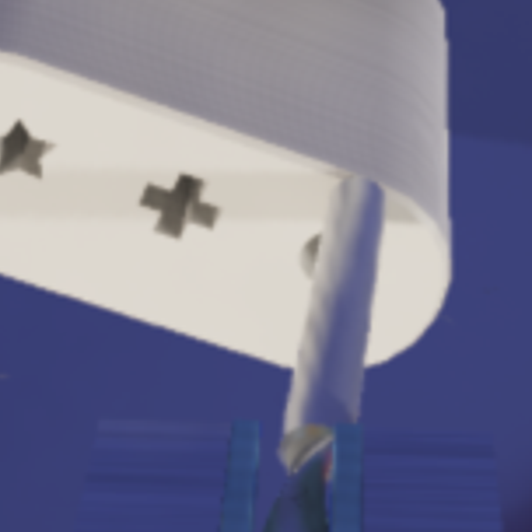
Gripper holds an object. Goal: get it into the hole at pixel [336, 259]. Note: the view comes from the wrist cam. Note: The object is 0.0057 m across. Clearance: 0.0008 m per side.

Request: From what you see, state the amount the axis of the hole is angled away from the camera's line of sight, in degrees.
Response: 40
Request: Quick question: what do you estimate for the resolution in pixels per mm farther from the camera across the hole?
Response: 8.2
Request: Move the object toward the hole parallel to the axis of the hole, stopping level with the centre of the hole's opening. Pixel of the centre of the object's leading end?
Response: (359, 197)
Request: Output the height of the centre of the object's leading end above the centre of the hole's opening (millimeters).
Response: 0
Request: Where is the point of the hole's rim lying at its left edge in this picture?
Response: (299, 258)
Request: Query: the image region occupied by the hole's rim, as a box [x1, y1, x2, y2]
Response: [299, 230, 373, 288]
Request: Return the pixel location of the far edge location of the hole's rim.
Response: (334, 288)
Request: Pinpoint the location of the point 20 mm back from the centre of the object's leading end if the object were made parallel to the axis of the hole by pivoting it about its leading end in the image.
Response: (351, 349)
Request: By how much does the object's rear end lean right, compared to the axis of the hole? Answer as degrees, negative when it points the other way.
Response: -4
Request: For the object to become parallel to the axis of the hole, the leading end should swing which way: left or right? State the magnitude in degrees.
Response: 4 deg left
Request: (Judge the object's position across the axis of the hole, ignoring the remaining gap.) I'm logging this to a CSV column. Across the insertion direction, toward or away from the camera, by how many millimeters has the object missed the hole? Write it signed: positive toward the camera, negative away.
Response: 8
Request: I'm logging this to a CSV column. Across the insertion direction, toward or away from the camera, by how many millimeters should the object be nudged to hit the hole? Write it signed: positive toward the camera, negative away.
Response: -8
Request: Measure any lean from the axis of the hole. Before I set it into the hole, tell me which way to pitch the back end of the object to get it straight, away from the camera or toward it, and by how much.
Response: Away from the camera by 4°
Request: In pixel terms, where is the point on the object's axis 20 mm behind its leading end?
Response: (335, 336)
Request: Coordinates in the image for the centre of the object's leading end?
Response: (359, 199)
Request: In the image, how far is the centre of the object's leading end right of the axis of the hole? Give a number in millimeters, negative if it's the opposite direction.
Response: 2
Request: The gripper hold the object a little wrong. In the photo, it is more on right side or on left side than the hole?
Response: Right side
